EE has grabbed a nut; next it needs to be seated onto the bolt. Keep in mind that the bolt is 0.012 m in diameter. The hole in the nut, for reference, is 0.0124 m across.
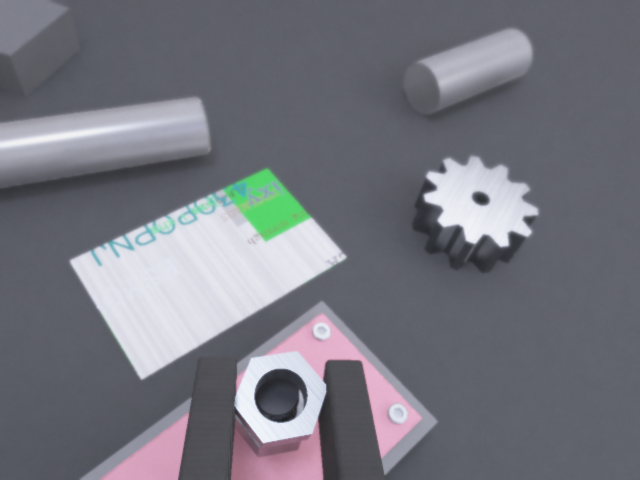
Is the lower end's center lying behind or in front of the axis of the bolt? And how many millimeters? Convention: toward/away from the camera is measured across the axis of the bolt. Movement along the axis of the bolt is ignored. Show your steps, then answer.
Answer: Lower end at [278, 403], bolt at [277, 393]
Gap along the axis ≈ 1.6 mm
Pushed straight on, it lands at [278, 405]
Its miss has a component of 12.2 px toward the viewer
Scale that way ≈ 3.92 px/mm
Offset = 12.2 / 3.92 = 3.1 mm
Final answer: 3.1 mm in front
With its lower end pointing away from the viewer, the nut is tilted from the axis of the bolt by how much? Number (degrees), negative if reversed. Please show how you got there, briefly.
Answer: If it were straight, the nut would be seen about 19° from end-on
It's seen about 11° from end-on
Its upper end leans 19 - 11 = 8° toward the viewer, so its lower end points away from the viewer
Final answer: +8
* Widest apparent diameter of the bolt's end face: 45 px
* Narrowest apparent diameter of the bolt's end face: 44 px
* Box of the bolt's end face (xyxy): [254, 371, 299, 415]
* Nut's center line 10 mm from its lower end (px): [281, 395]
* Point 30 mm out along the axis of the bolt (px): [285, 342]
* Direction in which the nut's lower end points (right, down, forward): [-0.12, 0.46, 0.88]
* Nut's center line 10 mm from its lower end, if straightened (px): [281, 389]
